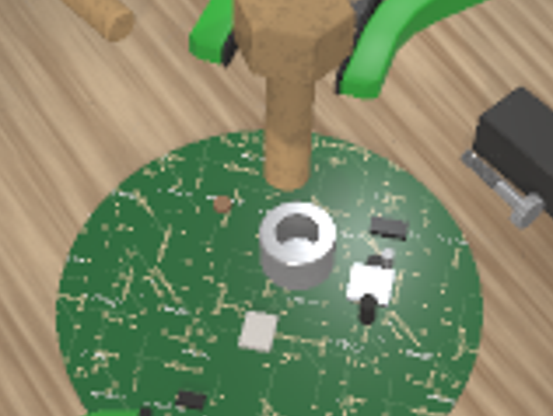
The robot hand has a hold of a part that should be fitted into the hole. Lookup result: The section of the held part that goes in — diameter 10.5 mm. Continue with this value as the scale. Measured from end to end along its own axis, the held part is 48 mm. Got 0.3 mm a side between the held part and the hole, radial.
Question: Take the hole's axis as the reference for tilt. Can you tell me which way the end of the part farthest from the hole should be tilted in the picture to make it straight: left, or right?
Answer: Left

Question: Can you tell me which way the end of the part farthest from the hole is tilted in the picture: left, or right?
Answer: Right

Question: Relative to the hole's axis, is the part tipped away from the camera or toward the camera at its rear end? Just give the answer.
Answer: Away
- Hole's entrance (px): (297, 232)
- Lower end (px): (286, 177)
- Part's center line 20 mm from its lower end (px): (289, 110)
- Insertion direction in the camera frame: [-0.06, 0.47, 0.88]
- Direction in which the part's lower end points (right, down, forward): [-0.09, 0.61, 0.78]
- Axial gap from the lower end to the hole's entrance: 19.4 mm
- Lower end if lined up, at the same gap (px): (297, 185)
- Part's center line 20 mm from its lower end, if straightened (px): (285, 121)
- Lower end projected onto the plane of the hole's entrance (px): (287, 224)
